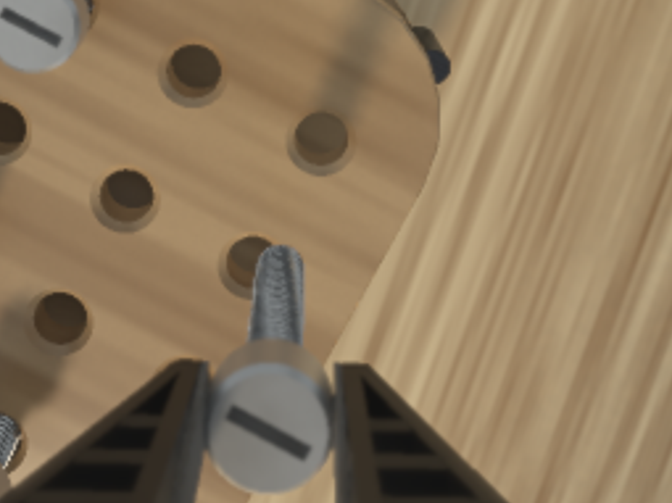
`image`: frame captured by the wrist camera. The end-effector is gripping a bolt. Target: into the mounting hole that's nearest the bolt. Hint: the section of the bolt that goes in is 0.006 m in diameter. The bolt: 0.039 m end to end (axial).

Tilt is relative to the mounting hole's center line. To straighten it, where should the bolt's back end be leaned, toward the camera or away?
It should be leaned away from the camera.
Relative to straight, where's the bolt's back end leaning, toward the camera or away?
It's leaning toward the camera.
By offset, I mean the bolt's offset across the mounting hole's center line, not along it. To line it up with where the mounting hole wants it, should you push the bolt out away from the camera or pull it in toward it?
Push out
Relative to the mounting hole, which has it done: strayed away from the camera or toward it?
toward
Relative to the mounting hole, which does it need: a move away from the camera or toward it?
away
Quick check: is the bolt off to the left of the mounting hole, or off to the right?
It's off to the right.
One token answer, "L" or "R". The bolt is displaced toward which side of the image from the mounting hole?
R
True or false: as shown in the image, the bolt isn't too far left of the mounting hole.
True
